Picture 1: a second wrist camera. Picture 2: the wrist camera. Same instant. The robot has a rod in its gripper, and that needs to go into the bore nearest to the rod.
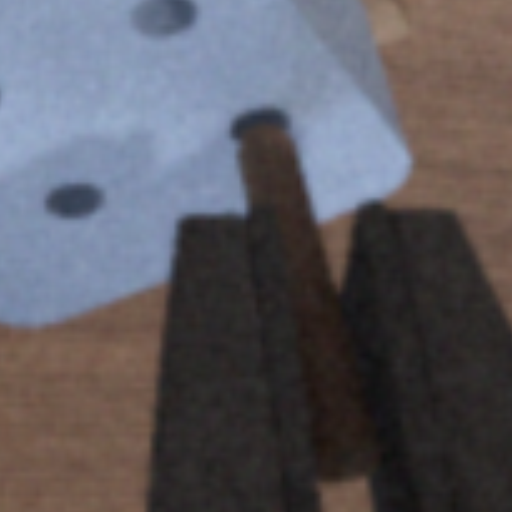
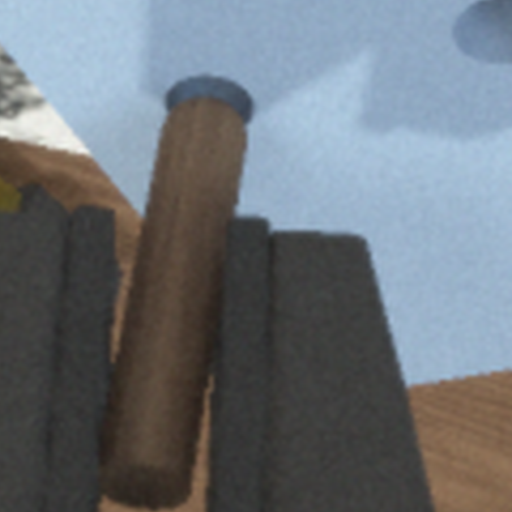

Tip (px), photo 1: (260, 129)
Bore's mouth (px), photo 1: (260, 126)
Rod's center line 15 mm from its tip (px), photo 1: (301, 289)
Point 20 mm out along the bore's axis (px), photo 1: (306, 349)
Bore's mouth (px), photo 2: (209, 106)
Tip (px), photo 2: (209, 107)
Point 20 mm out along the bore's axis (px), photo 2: (177, 361)
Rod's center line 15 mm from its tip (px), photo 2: (175, 293)
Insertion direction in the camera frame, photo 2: [0.11, -0.84, 0.54]
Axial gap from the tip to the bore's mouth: 0 mm
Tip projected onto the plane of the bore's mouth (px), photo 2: (209, 105)
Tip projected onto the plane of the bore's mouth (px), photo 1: (260, 127)
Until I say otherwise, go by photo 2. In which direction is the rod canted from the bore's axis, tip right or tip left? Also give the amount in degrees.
2 degrees right
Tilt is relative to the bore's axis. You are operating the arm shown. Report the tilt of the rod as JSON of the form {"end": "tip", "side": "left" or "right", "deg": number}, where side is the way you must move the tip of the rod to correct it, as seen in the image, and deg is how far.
{"end": "tip", "side": "left", "deg": 2}
